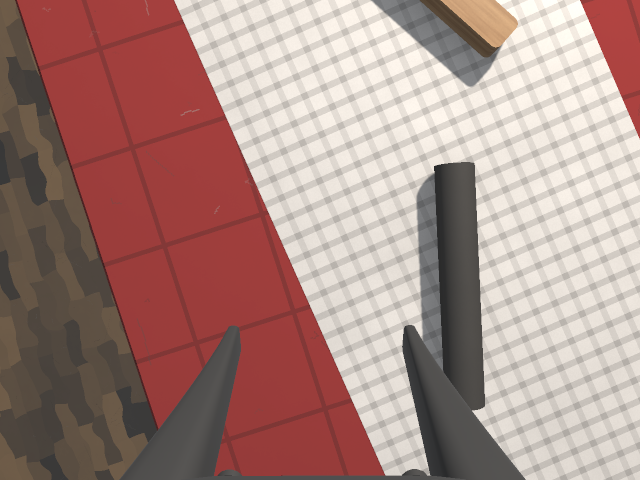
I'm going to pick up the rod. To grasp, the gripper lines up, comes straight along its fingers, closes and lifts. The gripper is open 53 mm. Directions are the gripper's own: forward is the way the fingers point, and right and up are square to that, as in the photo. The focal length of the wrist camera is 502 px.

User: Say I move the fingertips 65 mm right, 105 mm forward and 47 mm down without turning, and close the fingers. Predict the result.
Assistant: It's held firmly, and lifts cleanly.

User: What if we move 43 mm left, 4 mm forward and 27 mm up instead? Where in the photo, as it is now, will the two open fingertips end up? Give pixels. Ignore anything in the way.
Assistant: [95, 260] and [266, 260]

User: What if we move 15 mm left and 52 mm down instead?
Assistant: [210, 452] and [352, 452]

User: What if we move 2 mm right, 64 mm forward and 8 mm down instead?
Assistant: [267, 263] and [386, 263]

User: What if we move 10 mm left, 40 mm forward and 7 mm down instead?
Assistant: [232, 291] and [363, 290]

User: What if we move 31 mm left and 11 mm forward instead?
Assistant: [156, 318] and [309, 317]

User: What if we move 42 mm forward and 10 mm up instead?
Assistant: [253, 252] and [388, 251]

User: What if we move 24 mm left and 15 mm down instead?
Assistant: [171, 374] and [327, 373]

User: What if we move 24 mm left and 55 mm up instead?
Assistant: [137, 176] and [328, 175]
